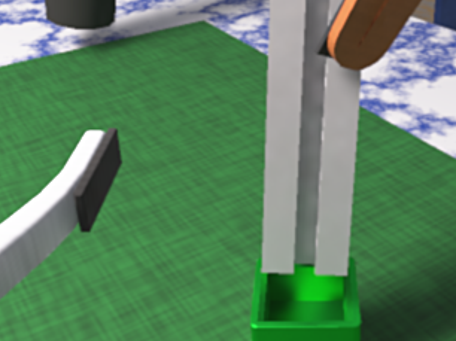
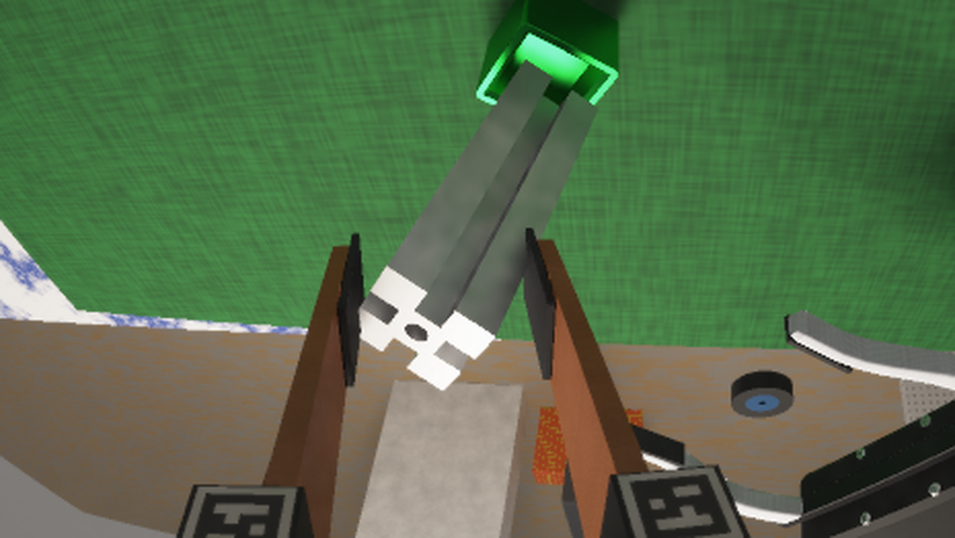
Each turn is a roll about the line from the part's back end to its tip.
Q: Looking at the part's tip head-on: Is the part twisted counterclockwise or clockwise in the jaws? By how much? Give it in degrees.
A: 27° counterclockwise
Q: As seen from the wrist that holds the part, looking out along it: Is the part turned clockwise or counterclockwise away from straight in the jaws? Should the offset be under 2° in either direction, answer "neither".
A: clockwise
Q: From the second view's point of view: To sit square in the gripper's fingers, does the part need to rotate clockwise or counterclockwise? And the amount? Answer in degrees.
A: 27° counterclockwise
